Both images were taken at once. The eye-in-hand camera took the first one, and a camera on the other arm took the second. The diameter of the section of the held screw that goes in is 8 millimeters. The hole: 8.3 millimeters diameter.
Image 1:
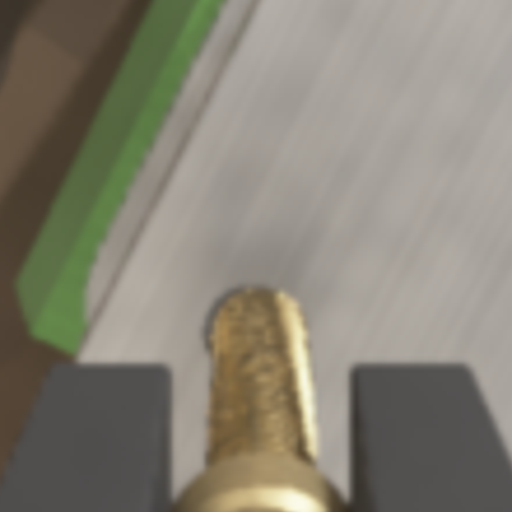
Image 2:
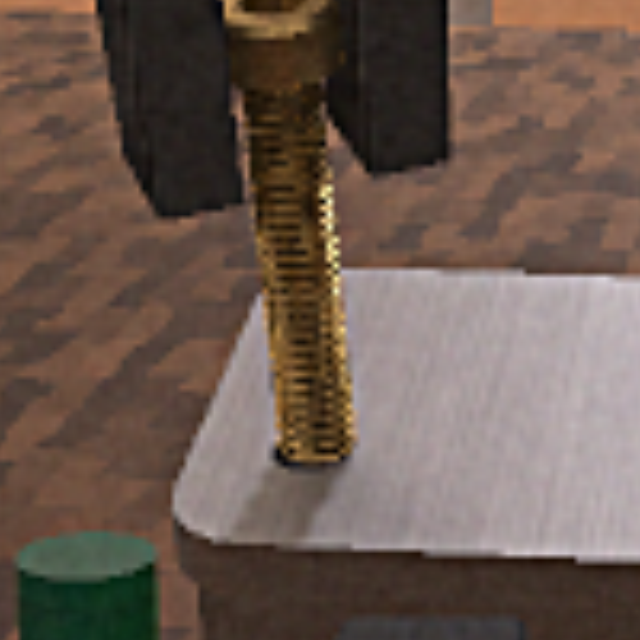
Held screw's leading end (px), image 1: [260, 330]
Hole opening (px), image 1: [251, 332]
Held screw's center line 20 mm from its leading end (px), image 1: [260, 414]
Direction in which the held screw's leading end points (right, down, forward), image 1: [0.00, -0.19, 0.98]
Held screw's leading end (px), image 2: [318, 444]
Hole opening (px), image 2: [311, 449]
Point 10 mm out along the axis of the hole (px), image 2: [306, 363]
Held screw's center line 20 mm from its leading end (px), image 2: [300, 272]
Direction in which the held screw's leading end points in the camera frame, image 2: [0.03, 0.88, 0.47]
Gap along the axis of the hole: 0.3 mm
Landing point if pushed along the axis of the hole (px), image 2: [318, 447]
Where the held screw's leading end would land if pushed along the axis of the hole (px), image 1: [260, 329]

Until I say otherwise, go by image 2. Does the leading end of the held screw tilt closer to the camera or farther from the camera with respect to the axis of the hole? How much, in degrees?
1.6° farther

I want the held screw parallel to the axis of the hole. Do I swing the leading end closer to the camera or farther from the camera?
Closer

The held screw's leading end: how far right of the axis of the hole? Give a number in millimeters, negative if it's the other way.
0.7

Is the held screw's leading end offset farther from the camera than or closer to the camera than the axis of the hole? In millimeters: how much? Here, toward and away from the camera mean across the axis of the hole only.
0.4 mm farther

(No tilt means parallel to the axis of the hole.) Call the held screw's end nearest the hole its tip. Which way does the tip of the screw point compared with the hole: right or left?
Right

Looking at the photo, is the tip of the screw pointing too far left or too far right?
It's pointing too far right.

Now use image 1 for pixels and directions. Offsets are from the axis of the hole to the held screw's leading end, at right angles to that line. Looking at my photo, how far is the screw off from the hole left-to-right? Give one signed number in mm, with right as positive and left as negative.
+0.8 mm
